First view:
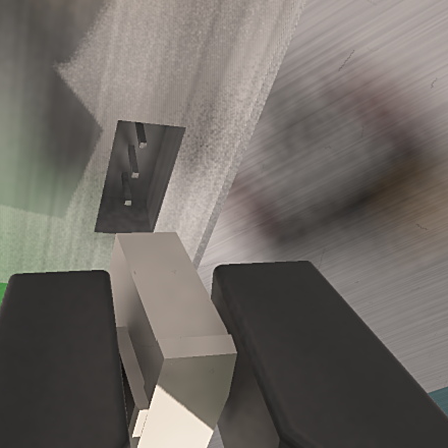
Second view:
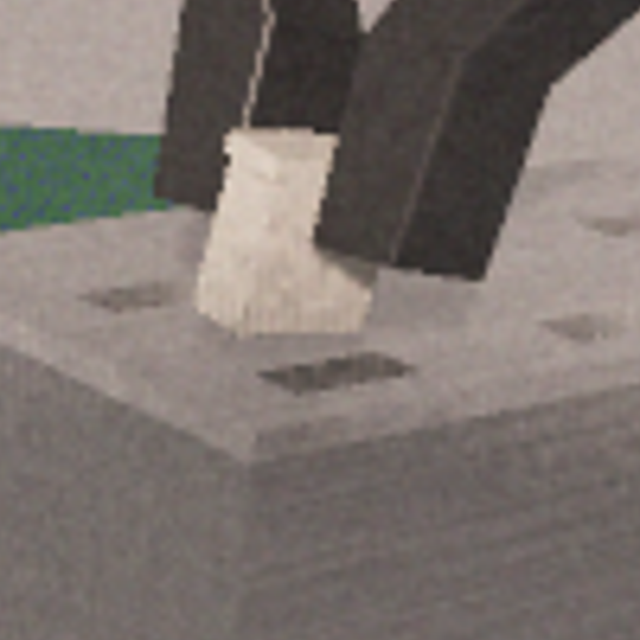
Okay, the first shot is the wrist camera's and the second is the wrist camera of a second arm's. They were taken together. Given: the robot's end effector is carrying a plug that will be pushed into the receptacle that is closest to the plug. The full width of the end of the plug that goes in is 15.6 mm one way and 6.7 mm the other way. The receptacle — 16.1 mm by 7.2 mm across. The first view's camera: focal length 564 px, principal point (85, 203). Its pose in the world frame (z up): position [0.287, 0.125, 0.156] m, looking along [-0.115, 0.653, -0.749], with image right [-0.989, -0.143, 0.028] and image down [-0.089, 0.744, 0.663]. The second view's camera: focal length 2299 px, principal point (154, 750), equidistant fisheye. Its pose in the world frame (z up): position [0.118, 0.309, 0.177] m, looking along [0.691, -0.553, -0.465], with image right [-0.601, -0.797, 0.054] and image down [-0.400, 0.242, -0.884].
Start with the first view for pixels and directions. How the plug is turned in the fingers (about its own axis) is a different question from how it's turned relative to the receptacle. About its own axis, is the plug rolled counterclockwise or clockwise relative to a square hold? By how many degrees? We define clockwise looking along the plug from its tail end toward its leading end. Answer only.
Clockwise, 9 degrees
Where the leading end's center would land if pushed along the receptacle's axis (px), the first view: (128, 242)
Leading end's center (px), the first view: (133, 284)
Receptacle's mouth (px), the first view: (136, 183)
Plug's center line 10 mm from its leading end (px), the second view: (304, 221)
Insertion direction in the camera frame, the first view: [-0.03, -0.66, 0.75]

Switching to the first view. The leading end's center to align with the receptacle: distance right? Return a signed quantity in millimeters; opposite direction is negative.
1.9
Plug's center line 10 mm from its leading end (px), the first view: (159, 354)
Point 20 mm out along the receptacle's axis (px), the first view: (158, 332)
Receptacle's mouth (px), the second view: (339, 372)
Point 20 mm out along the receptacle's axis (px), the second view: (356, 172)

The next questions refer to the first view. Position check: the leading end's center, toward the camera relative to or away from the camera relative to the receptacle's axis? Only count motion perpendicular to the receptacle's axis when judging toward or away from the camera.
Away

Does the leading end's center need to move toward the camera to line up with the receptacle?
Yes

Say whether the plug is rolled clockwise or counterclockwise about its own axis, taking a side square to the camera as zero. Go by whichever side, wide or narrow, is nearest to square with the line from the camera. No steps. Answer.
Clockwise
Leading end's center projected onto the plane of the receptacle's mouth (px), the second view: (271, 389)
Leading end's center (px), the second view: (276, 320)
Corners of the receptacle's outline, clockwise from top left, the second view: (252, 373), (375, 351), (424, 371), (300, 395)

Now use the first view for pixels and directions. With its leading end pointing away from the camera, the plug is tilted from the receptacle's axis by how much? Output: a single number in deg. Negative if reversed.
4

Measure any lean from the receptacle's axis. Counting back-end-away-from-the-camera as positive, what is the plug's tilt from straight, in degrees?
-4 degrees
